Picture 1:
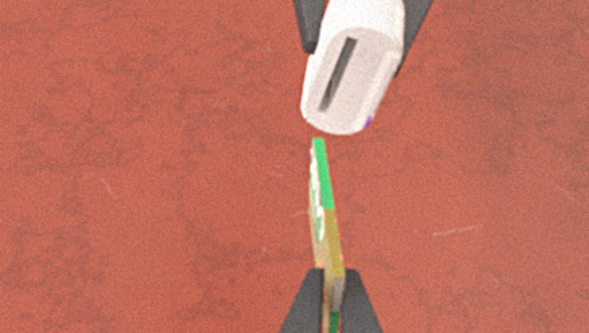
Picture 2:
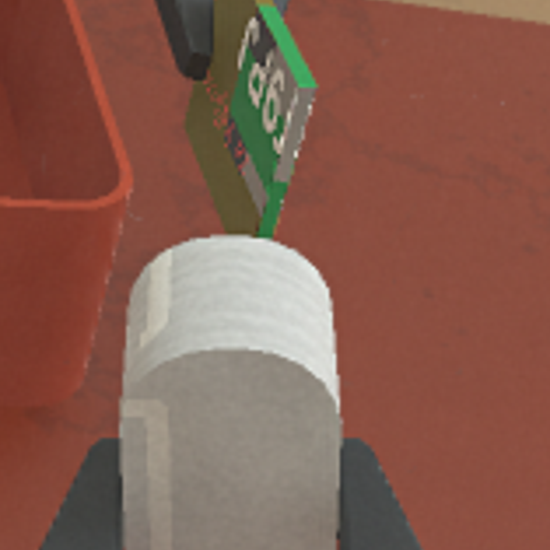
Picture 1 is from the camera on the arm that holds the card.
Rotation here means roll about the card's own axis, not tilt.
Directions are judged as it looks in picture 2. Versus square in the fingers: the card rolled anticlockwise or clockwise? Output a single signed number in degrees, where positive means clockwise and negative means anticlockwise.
-2
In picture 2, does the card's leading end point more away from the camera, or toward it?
toward
